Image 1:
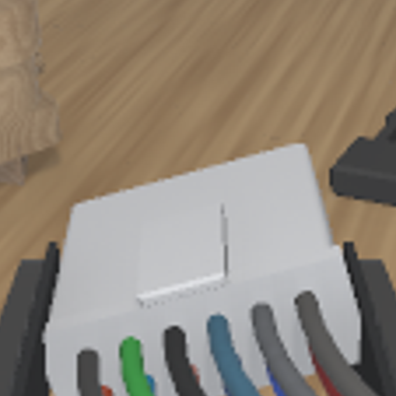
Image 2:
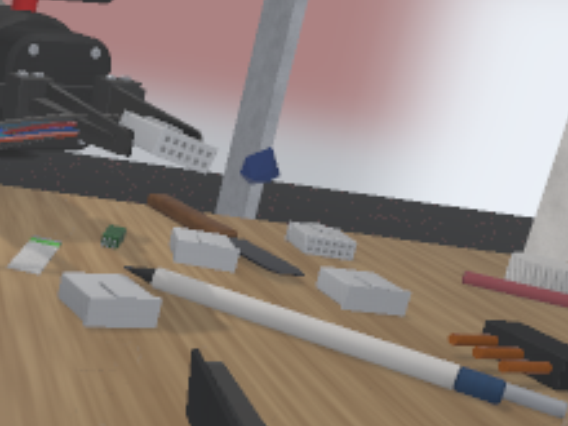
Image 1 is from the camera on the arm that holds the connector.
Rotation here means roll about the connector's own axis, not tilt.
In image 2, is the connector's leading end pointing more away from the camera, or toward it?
toward

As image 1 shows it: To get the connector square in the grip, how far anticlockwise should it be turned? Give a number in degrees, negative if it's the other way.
-16.8
